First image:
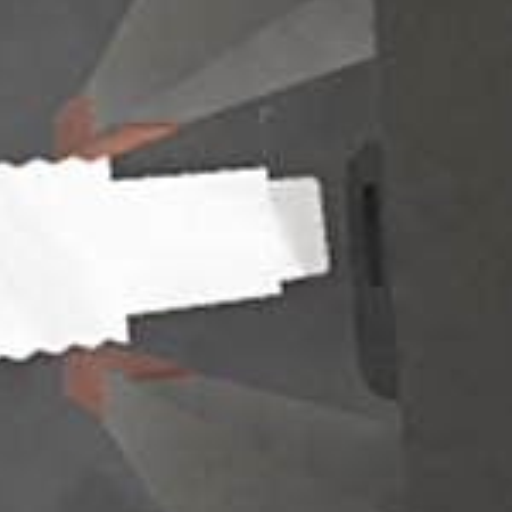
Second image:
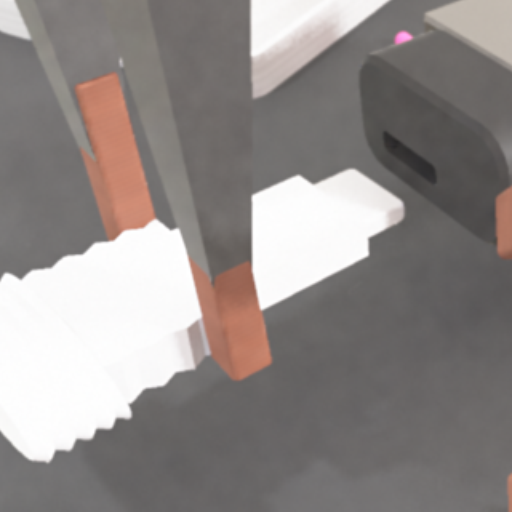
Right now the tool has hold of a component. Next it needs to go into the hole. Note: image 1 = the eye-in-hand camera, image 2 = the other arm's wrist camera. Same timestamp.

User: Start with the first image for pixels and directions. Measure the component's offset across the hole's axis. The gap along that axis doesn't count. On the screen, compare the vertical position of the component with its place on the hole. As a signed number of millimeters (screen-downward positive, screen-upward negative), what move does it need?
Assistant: +2.4 mm

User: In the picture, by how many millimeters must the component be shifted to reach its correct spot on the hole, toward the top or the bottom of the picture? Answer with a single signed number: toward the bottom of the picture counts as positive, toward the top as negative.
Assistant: +2.4 mm

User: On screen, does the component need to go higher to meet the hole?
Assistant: No

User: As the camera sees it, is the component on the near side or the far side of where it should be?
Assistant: the far side

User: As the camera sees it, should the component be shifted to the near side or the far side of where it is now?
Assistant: the near side

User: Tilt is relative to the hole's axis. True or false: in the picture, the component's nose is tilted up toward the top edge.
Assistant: True

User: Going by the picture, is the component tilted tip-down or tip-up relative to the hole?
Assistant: tip-up

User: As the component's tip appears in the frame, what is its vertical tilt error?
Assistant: Tip tilted up

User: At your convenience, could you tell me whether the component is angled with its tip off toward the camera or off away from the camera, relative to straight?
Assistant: Away
